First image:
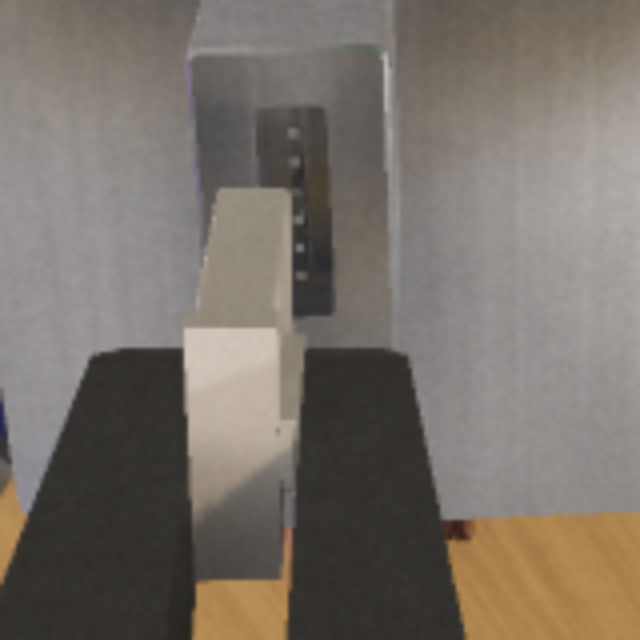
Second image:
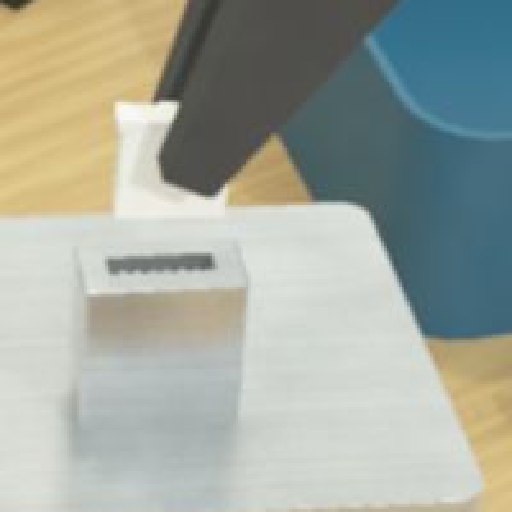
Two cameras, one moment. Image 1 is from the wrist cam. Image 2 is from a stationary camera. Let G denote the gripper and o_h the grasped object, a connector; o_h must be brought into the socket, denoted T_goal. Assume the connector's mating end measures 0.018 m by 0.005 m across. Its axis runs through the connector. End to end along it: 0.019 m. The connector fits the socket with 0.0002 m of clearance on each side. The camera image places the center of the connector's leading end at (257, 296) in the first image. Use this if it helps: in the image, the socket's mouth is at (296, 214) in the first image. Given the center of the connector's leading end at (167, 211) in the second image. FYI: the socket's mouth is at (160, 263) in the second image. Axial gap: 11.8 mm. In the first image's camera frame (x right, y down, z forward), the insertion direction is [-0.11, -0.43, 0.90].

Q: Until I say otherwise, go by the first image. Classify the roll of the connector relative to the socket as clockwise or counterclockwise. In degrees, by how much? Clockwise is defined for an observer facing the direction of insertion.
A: clockwise, 2.4°

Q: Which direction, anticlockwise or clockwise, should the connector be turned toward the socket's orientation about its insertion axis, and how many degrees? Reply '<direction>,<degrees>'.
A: anticlockwise,2.4

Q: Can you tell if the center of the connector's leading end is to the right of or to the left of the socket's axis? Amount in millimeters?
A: left, 2.1 mm

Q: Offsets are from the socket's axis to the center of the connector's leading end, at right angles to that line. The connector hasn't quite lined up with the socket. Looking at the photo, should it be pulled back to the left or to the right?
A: It should be pulled back to the right.

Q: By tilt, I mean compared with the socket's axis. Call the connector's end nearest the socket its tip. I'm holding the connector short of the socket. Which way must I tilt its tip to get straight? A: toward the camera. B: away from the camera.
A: B

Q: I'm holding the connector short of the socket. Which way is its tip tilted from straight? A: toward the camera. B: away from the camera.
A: A

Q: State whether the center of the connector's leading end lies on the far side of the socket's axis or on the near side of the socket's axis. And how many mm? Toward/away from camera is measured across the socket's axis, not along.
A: far side, 0.5 mm

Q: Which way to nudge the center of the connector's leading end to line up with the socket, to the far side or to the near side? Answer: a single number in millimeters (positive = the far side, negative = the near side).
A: -0.5
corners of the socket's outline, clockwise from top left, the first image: (253, 107), (326, 105), (336, 315), (268, 318)
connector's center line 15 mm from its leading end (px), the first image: (239, 424)
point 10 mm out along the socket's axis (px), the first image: (288, 280)
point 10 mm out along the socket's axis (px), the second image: (163, 213)
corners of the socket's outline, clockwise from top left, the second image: (104, 257), (211, 252), (217, 270), (108, 275)
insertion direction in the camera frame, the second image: [0.00, 0.84, 0.54]
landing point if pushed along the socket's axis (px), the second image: (163, 270)
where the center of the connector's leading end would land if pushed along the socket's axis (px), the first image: (268, 217)
